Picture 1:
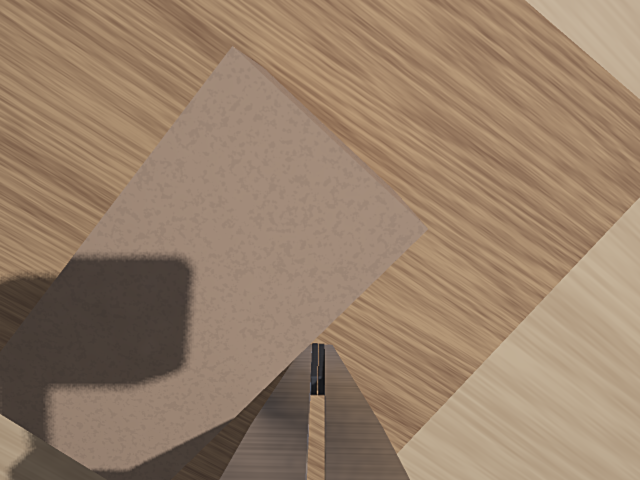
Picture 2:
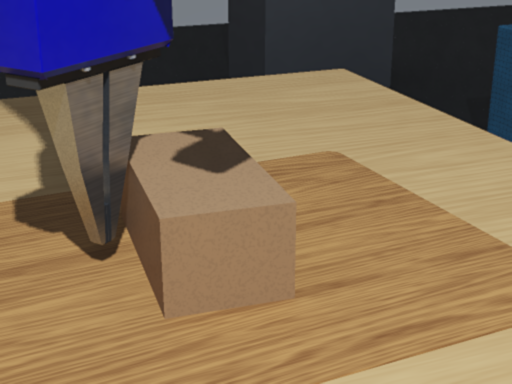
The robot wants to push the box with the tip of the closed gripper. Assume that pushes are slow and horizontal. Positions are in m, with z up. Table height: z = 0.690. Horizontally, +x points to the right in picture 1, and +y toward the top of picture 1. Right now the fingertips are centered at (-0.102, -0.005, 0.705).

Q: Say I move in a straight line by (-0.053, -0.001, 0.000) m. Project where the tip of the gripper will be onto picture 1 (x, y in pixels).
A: (188, 353)

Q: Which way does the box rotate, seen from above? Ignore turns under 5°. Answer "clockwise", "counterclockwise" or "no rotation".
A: clockwise
